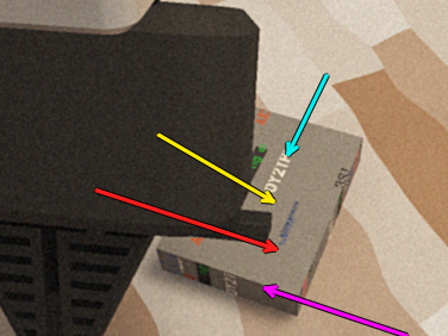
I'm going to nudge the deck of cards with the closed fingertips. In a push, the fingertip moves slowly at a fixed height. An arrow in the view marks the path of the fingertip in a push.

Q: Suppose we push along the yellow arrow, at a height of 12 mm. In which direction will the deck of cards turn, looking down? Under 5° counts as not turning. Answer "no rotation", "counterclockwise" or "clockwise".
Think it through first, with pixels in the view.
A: The push goes from [158, 135] to [272, 201].
In the view, it goes mostly right.
The center of mass is at [266, 201]. Projected to the push's height, it's at [266, 196].
The push's line passes through the center of mass.
Pushing right, through the center of mass, slides it with almost no turn.
Answer: no rotation
